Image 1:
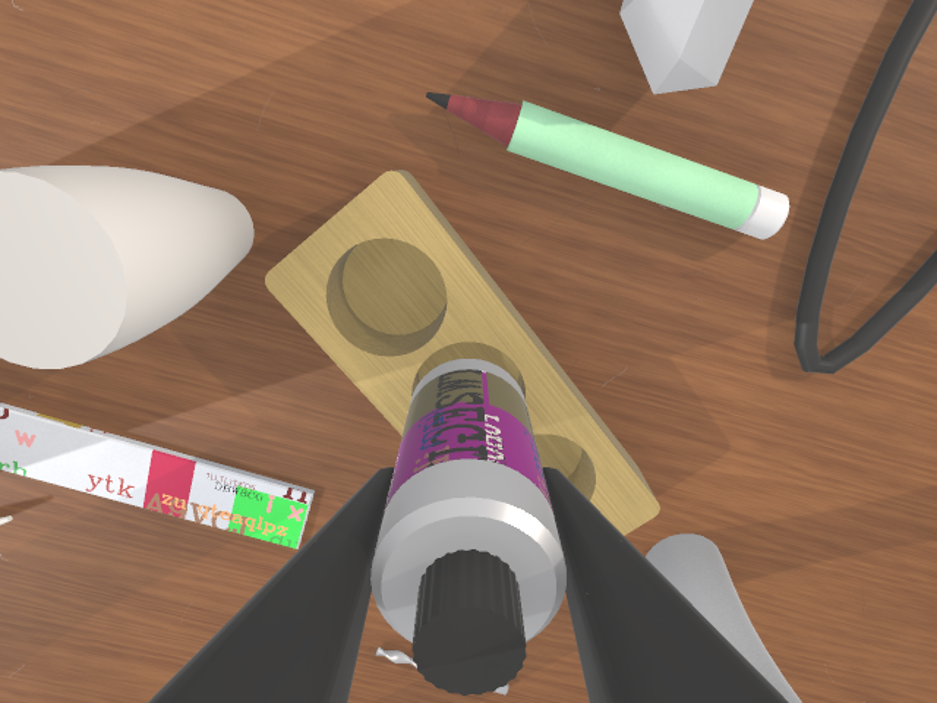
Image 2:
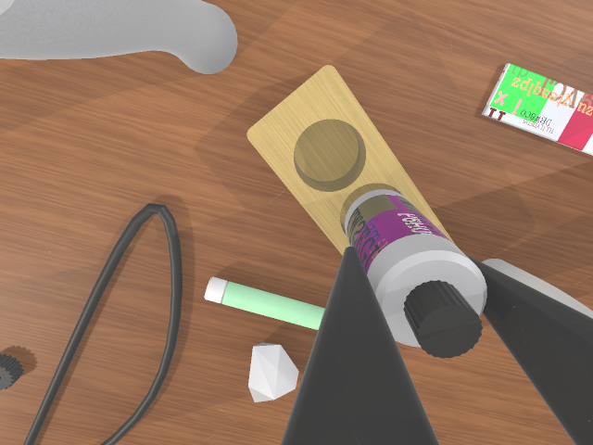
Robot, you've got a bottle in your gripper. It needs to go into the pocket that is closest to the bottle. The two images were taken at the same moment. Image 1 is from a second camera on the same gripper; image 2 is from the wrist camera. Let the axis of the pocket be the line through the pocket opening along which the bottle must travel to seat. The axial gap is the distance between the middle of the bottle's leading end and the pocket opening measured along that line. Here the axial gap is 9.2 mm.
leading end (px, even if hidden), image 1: (468, 410)
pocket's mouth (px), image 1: (468, 396)
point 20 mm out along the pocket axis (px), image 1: (468, 426)
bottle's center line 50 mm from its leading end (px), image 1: (468, 518)
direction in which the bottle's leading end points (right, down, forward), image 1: [0.00, -0.32, 0.95]
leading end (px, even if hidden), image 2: (378, 221)
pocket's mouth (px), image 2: (374, 216)
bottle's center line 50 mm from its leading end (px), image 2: (411, 272)
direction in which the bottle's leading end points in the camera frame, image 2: [0.00, -0.34, 0.94]
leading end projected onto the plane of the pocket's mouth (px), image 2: (374, 215)
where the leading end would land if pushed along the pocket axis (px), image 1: (468, 397)
